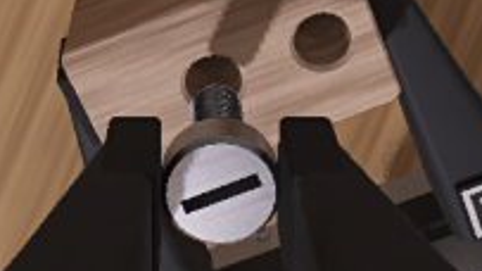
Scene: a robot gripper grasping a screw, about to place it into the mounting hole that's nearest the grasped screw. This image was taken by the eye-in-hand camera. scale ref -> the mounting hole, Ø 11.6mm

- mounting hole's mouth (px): (213, 83)
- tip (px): (216, 107)
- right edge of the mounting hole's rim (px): (242, 80)
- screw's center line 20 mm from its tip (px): (219, 155)
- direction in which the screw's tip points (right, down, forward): [-0.01, -0.27, 0.96]
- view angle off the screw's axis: 24°
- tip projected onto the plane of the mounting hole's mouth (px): (213, 82)
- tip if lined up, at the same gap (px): (216, 108)
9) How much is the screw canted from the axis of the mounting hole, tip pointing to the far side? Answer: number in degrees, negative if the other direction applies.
4
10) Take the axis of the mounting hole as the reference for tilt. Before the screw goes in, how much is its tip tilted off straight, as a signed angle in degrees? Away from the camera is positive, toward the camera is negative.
+4°
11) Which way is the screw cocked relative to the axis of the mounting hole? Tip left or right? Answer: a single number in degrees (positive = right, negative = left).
1
